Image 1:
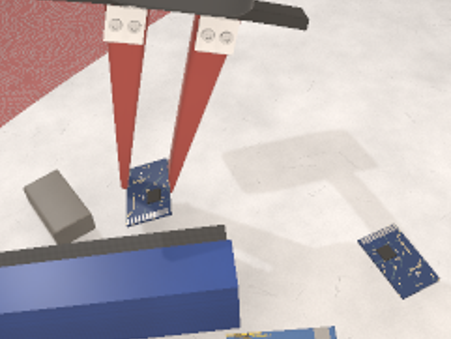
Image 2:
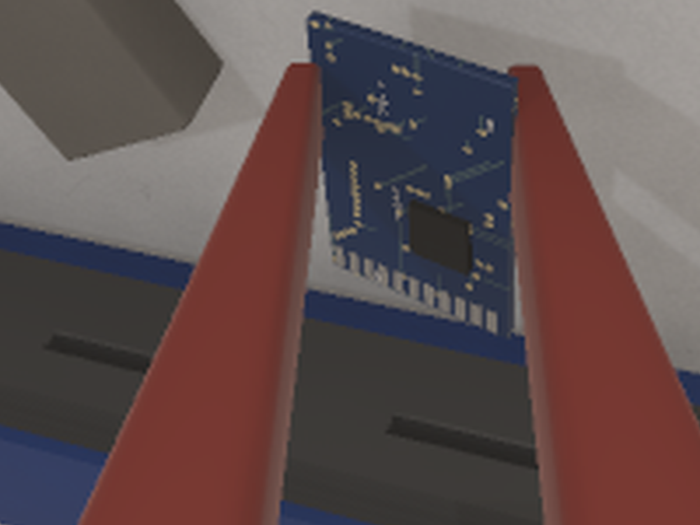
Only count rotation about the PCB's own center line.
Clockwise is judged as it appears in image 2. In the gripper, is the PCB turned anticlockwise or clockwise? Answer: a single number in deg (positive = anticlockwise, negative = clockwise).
-27

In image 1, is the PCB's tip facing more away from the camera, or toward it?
toward

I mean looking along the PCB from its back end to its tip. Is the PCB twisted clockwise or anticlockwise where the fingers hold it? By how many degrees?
clockwise, 27°
